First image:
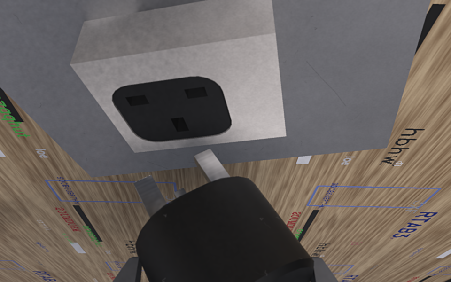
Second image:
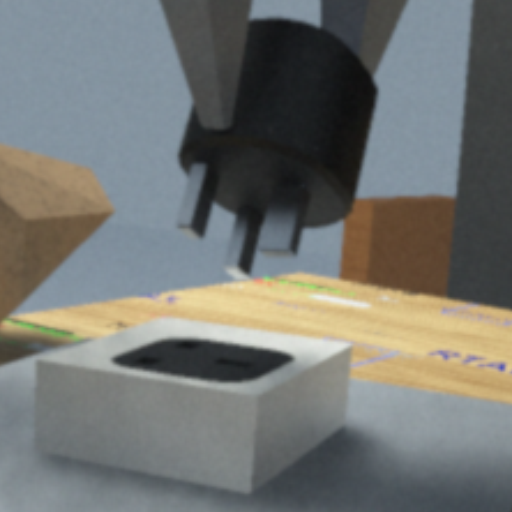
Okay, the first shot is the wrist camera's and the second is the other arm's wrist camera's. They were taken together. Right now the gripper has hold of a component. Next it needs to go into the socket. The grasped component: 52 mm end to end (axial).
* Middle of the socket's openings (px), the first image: (174, 113)
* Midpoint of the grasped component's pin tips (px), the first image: (176, 183)
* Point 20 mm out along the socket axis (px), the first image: (169, 157)
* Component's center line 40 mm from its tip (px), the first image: (233, 278)
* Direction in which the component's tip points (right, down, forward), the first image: [-0.50, -0.64, 0.59]
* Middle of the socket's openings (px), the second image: (205, 358)
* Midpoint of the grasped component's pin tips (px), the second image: (248, 254)
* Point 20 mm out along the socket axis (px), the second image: (210, 274)
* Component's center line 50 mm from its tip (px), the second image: (294, 71)
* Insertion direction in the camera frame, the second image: [-0.07, 0.96, 0.26]
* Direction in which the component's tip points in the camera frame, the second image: [-0.23, 0.94, -0.25]
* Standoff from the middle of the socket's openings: 25.6 mm
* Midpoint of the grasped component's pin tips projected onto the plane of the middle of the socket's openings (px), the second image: (240, 363)
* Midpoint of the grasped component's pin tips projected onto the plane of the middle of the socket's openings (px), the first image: (181, 126)
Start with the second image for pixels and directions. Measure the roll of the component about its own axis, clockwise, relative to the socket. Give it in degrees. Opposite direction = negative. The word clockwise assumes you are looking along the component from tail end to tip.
11
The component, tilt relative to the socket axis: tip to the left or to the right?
Left
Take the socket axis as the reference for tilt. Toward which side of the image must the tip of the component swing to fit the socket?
Right
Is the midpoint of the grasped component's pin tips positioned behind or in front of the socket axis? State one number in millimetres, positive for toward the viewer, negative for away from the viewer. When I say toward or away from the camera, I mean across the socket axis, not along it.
3.3
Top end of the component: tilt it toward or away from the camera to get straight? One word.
toward
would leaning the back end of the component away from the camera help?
no
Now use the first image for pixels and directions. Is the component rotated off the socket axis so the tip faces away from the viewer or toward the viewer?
Away
